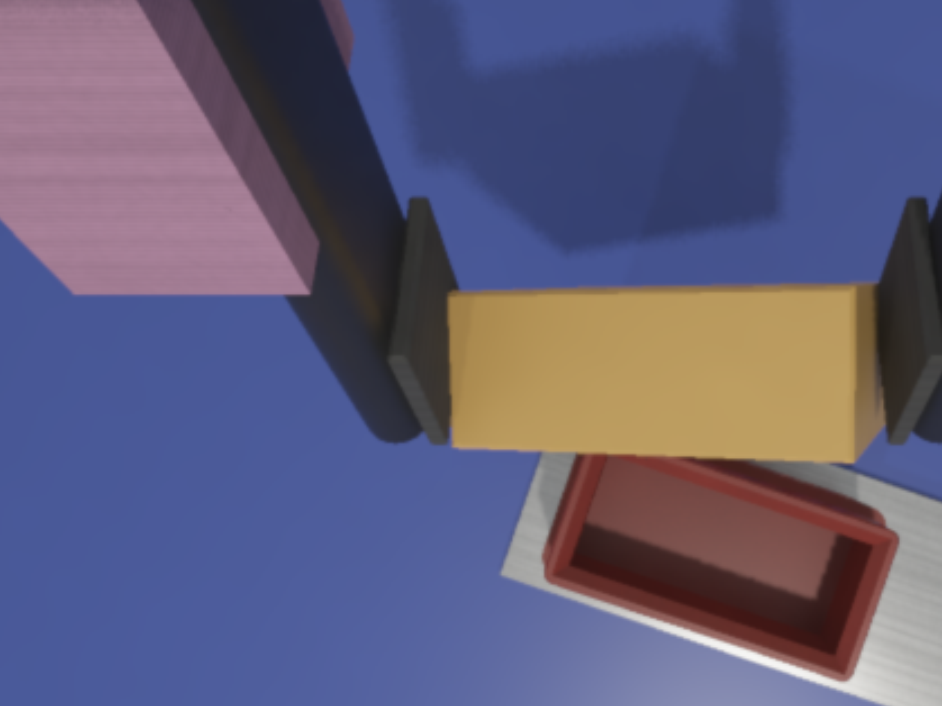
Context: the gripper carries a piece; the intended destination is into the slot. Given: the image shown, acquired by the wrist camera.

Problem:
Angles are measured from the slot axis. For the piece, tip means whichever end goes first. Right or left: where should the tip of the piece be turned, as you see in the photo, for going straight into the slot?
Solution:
left
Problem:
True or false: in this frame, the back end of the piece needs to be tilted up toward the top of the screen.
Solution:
True
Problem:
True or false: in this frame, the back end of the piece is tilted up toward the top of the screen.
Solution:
False
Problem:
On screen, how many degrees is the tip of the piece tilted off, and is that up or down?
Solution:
7°, up
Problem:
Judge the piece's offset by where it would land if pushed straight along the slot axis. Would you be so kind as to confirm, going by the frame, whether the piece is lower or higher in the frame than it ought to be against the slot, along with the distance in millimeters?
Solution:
Higher, 31.7 mm
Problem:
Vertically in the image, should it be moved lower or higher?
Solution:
Lower
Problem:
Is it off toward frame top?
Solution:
Yes
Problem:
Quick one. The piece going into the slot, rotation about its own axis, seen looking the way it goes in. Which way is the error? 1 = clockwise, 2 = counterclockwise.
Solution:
2
